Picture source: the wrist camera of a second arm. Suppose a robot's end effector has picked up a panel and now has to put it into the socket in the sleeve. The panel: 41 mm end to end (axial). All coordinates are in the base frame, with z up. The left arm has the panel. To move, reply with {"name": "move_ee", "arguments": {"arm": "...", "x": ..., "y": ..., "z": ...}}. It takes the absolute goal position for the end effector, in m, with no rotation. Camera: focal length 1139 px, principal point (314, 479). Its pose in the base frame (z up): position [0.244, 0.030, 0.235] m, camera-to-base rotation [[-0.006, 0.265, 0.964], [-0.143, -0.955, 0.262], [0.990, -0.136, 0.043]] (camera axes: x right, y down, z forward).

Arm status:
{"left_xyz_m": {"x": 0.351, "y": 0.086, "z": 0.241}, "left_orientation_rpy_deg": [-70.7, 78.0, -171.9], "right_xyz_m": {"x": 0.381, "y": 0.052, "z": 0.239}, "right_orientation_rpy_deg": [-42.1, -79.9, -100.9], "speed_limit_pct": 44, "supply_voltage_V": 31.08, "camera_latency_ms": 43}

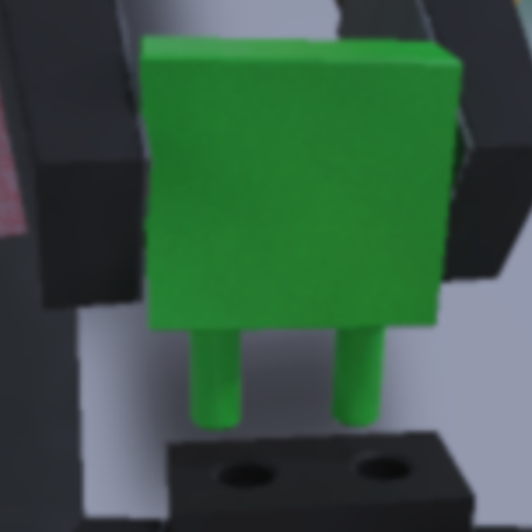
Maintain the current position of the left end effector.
{"name": "move_ee", "arguments": {"arm": "left", "x": 0.351, "y": 0.086, "z": 0.241}}
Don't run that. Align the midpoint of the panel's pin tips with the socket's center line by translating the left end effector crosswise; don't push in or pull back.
{"name": "move_ee", "arguments": {"arm": "left", "x": 0.350, "y": 0.084, "z": 0.244}}
